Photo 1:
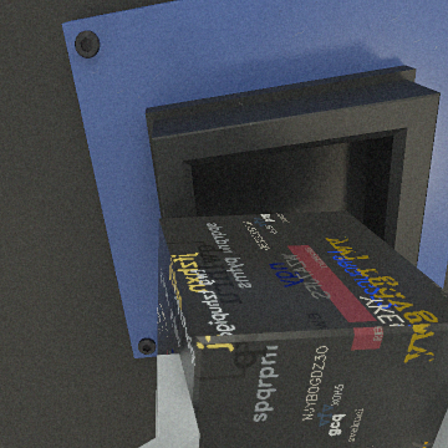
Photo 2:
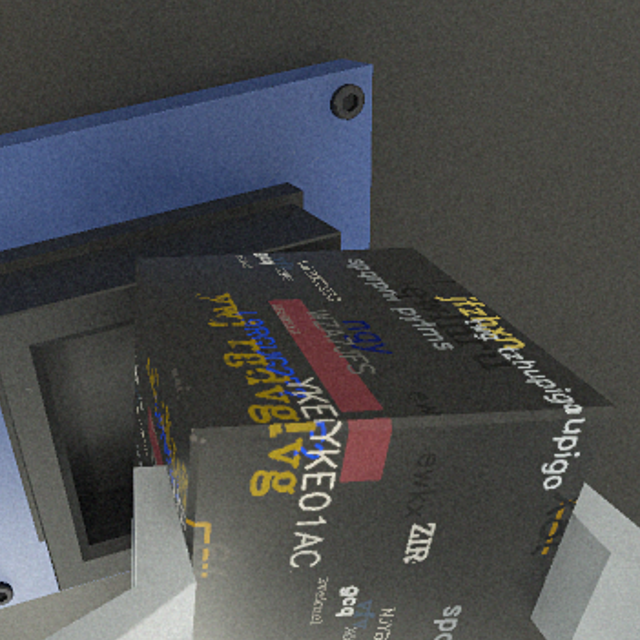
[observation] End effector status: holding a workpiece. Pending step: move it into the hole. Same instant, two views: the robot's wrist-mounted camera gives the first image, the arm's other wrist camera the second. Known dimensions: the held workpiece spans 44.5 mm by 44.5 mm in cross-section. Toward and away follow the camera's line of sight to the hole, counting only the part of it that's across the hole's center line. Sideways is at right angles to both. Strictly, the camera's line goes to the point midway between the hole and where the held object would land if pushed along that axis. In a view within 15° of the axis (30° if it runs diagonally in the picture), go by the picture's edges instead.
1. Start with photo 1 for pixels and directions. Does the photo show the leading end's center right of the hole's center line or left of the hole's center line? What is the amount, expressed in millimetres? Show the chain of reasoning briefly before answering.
Leading end at (243, 295), hole at (292, 243)
Gap along the axis ≈ 4.7 mm
Pushed straight in, it lands at (241, 286)
Its miss has a component of 61.6 px left
Scale that way ≈ 4.02 px/mm
Offset = 61.6 / 4.02 = 15.3 mm
Final answer: 15.3 mm left

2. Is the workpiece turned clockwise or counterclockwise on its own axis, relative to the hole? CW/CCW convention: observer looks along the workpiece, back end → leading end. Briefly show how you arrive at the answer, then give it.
Across its leading end, its midline runs from (160, 299) to (325, 291)
Matched to the hole, that would run from (161, 310) to (326, 280)
So it's rolled about 9° clockwise
Final answer: Clockwise

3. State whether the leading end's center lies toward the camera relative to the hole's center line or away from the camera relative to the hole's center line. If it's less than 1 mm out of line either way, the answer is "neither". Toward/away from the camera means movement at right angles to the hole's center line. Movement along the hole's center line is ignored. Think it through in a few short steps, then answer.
Photo 1: leading end at (243, 295), hole at (292, 243)
Photo 2: leading end at (261, 373), hole at (187, 428)
Let g be the gap along the axis, d the offset away from photo 1's camera, and s the offset to the right in photo 1
s ≈ -15.3 mm
In photo 1 it looks 7.0 mm out along the axis: 0.48 g + 0.87 d + 0.11 s = 7.0
In photo 2 it looks -1.9 mm out along the axis: 0.6 g - 0.79 d - 0.07 s = -1.9
Solving: g = 4.7 mm, d = 7.4 mm
Final answer: Away

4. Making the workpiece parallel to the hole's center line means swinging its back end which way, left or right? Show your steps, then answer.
Leading end at (243, 295)
30 mm back along its center line: (281, 368)
If it were straight, that would be at (261, 371)
The difference has a component of 20.4 px right
At about 4.97 px/mm, that's 20.4 / 4.97 = 4.1 mm
Its back end leans asin(4.1 / 30) = 8° that way, so its leading end points left
Final answer: Left
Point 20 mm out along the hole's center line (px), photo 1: (310, 283)
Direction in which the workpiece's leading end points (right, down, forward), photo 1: [-0.08, -0.50, 0.86]
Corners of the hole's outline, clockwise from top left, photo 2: (43, 352), (298, 287), (306, 490), (91, 552)
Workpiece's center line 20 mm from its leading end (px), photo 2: (295, 438)
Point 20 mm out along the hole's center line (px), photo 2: (226, 493)
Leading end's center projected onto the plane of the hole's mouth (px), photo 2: (250, 361)

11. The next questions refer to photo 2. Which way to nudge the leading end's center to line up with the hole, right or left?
Left
